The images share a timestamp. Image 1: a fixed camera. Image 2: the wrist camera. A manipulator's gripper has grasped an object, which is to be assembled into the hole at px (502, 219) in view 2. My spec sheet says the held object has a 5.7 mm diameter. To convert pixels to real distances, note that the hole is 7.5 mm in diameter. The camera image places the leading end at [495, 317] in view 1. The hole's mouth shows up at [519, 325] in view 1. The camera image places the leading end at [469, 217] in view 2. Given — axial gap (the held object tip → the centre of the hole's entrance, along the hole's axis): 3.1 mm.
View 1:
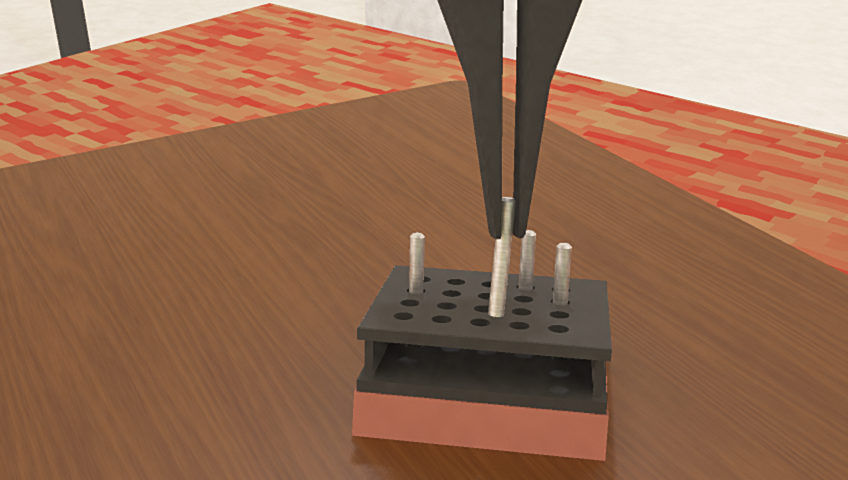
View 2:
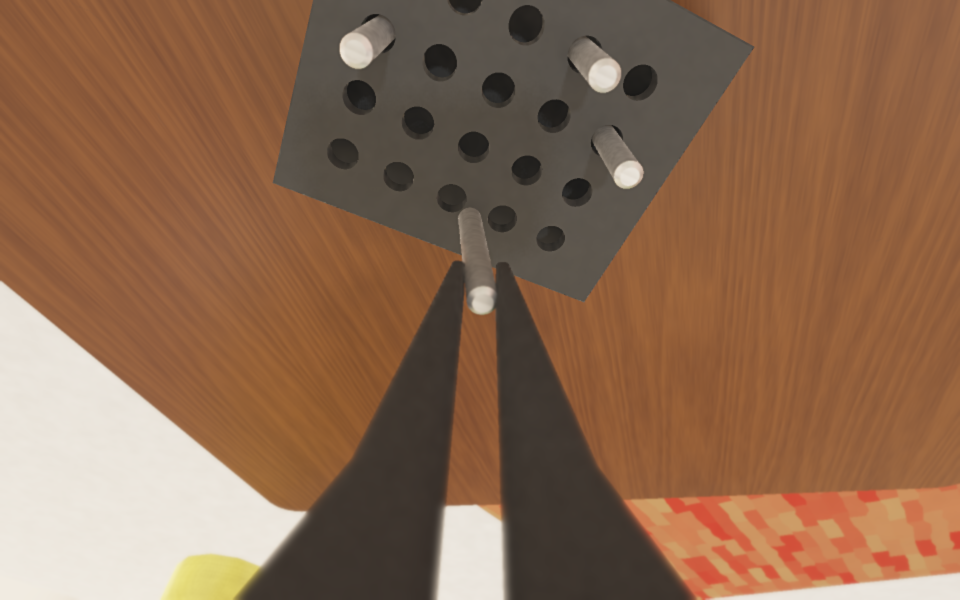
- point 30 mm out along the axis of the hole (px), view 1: [523, 244]
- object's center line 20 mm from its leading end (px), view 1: [501, 262]
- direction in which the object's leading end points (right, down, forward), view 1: [-0.08, 0.98, 0.19]
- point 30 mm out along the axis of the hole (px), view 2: [506, 281]
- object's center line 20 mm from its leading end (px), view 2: [474, 250]
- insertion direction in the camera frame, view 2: [0.01, -0.56, 0.83]
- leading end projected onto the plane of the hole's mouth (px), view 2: [469, 212]
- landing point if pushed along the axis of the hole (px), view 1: [495, 325]
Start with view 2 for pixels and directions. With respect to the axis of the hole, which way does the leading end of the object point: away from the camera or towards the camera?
away
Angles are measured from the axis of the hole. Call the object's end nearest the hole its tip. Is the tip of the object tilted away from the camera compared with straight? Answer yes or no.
yes
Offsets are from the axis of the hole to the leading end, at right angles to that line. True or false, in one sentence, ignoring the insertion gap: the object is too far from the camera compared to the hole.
False, it is not too far from the camera.
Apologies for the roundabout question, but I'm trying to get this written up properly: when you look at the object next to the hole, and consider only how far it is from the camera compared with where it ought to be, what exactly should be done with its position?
Move it farther from the camera
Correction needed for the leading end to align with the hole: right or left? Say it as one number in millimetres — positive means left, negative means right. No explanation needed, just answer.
-8.2
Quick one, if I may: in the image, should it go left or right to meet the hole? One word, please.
right
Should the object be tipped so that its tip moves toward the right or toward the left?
Its tip should move toward the right.
